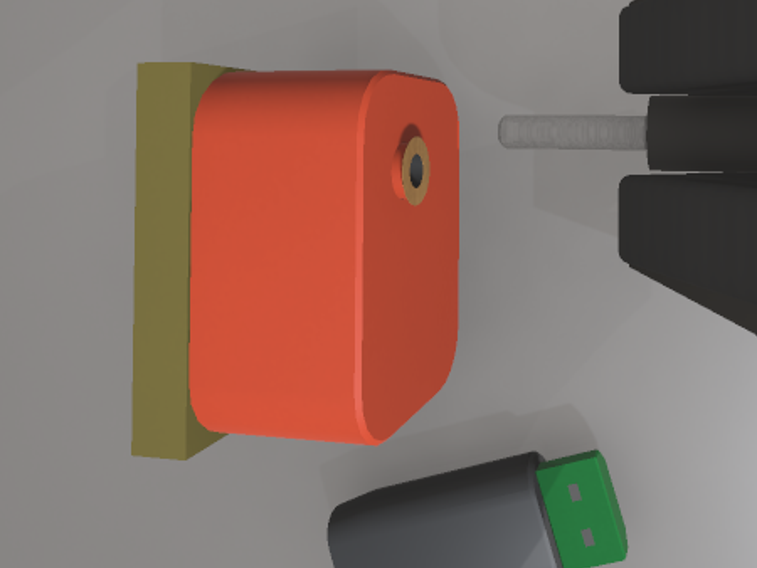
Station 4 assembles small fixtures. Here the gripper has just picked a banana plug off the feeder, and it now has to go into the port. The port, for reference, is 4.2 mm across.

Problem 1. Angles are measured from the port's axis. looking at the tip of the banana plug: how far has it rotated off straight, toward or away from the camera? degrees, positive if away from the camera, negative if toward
+2°

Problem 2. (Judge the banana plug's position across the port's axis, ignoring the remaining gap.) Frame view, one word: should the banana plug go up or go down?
down

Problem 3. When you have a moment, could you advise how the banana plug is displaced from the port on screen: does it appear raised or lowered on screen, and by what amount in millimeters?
Raised, 5 mm
